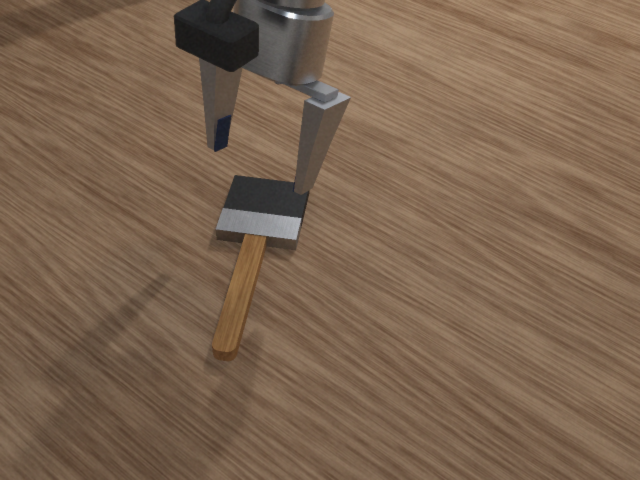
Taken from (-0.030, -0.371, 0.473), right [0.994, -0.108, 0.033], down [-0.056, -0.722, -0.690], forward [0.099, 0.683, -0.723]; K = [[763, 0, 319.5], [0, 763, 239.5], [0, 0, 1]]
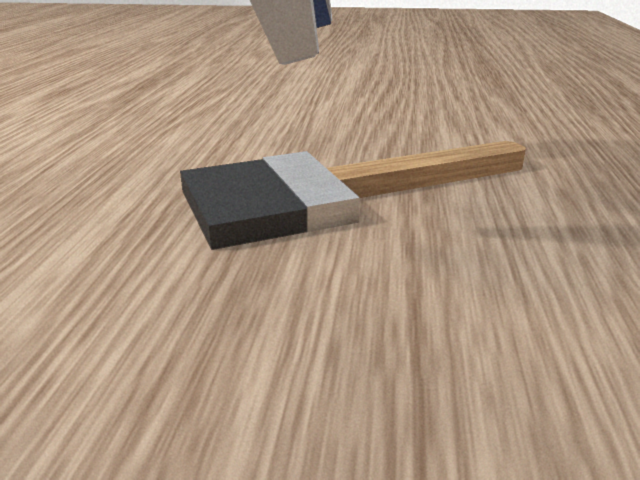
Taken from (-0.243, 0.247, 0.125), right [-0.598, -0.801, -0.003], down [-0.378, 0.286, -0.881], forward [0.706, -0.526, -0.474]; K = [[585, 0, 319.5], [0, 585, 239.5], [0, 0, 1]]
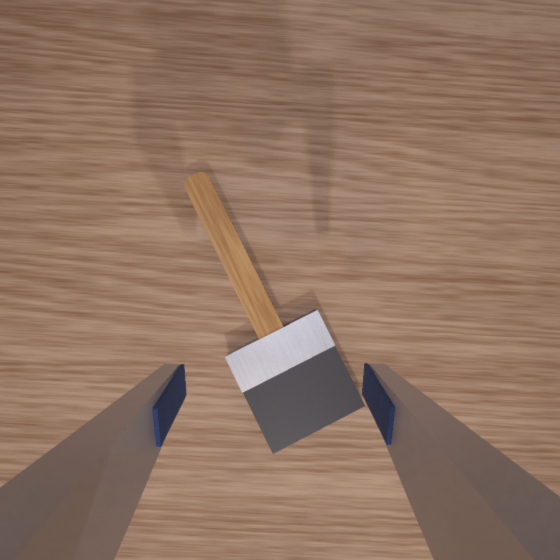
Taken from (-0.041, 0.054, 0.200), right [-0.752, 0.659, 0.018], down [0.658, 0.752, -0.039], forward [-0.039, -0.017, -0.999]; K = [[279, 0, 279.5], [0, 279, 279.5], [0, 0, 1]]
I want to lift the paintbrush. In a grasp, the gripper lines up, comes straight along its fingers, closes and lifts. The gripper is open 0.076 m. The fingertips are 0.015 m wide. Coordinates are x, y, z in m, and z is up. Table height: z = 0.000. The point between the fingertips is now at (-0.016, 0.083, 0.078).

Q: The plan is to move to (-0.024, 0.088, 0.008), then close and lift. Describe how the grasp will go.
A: A finger hits the paintbrush on the way in.

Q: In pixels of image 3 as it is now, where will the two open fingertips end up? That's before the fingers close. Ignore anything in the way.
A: (233, 343) and (344, 343)

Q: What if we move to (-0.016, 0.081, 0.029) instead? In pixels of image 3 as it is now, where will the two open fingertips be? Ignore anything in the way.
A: (209, 350) and (334, 350)

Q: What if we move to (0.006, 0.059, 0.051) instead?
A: (140, 355) and (285, 355)

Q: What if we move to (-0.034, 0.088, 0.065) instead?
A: (230, 353) and (389, 353)

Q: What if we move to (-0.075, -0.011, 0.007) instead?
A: (195, 188) and (304, 189)

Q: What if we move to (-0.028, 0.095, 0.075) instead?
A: (226, 379) and (398, 378)

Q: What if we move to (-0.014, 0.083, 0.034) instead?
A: (207, 357) and (336, 357)

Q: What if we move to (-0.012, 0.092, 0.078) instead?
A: (193, 400) and (370, 399)
